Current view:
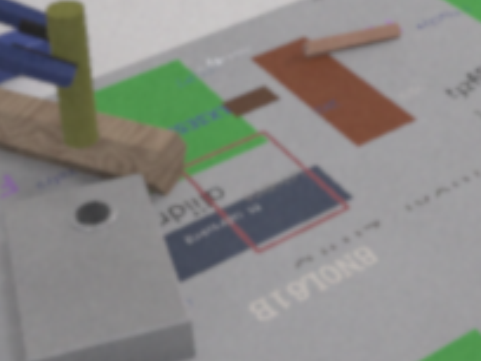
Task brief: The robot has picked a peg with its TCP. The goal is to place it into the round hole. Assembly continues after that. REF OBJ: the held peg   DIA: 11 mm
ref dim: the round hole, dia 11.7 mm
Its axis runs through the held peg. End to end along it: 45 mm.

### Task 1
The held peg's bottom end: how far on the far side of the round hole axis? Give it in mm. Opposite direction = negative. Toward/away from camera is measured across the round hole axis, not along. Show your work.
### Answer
Tip at (81, 138), round hole at (92, 213)
Gap along the axis ≈ 30.9 mm
Pushed straight in, it lands at (94, 212)
Its miss has a component of 0.0 px away from the camera
Scale that way ≈ 2.05 px/mm
Offset = 0.0 / 2.05 = 0.0 mm
Answer: 0.0
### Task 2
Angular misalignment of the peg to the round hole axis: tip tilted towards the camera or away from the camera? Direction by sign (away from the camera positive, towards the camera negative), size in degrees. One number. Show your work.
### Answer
If it were straight, the peg would be seen about 53° from end-on
It's seen about 55° from end-on
Its back end leans 55 - 53 = 2° away from the camera, so its tip points towards the camera
Answer: -2
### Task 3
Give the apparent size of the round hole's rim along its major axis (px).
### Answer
36
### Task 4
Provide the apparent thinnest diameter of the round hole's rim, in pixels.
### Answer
24
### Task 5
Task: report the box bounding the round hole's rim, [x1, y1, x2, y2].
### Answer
[74, 201, 110, 225]
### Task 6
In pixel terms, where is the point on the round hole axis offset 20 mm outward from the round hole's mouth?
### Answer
(83, 165)
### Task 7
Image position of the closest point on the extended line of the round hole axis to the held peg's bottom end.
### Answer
(78, 138)
